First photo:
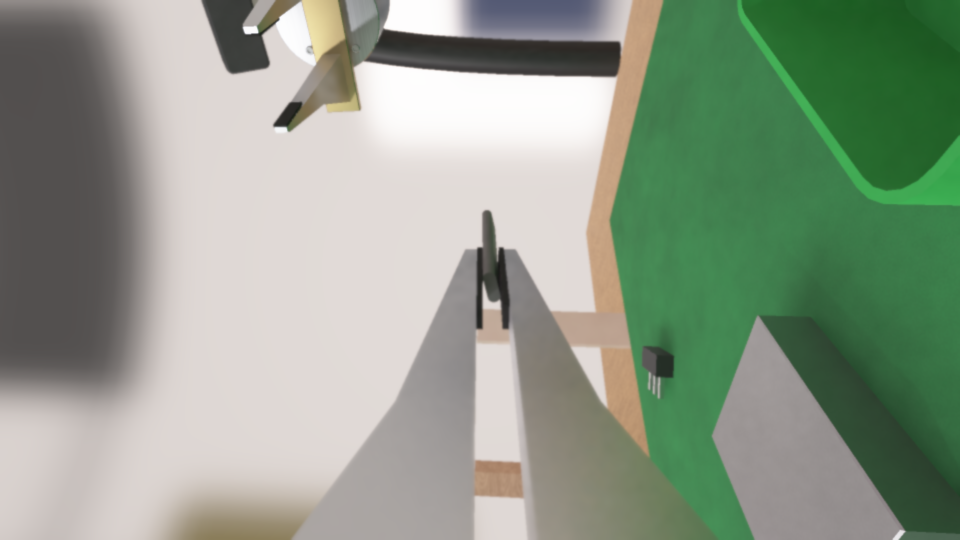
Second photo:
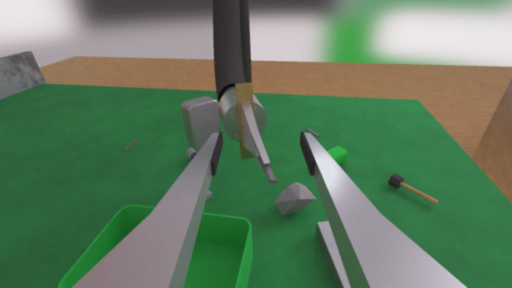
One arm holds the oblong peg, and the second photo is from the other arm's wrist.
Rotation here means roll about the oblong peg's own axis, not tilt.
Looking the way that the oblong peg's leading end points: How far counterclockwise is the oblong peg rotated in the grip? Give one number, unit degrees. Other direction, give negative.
13.1
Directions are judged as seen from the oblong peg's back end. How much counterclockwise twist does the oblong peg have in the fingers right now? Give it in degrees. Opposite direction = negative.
13.1
